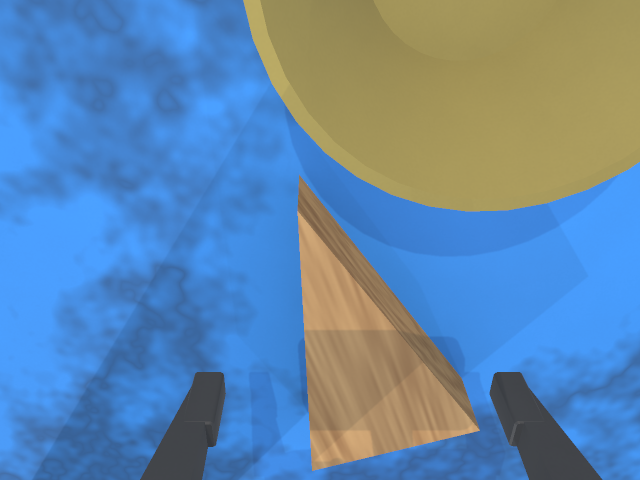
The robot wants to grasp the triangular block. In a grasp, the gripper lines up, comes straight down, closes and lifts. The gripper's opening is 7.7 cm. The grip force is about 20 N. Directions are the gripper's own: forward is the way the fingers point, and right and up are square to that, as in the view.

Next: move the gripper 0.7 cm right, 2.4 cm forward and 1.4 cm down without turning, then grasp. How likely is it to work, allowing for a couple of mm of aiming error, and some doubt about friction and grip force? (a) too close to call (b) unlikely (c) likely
a

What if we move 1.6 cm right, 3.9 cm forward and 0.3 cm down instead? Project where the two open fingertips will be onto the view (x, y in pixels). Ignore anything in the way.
[287, 309] and [501, 310]

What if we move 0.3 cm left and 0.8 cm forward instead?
[217, 365] and [472, 365]

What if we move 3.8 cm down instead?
[233, 470] and [471, 469]

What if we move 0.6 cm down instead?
[226, 398] and [487, 397]

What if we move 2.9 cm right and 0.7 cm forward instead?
[326, 365] and [579, 366]

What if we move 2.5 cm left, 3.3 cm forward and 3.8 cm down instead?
[178, 394] and [383, 394]
